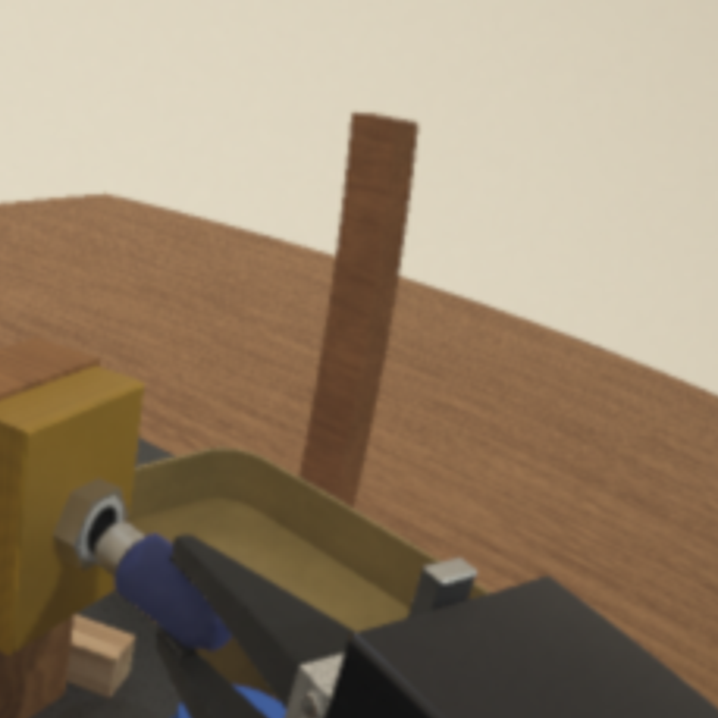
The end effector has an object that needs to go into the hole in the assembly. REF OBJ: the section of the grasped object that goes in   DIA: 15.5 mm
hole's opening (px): (102, 529)
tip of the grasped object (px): (107, 540)
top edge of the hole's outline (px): (113, 506)
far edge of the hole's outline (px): (113, 534)
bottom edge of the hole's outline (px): (91, 553)
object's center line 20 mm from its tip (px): (154, 575)
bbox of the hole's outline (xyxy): [86, 505, 117, 553]
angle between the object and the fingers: 20.2°
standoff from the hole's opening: 3 mm
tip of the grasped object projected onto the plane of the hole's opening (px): (101, 537)
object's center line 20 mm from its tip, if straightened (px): (160, 565)
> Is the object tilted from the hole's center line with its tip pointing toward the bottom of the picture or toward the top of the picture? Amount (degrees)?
9.9° up
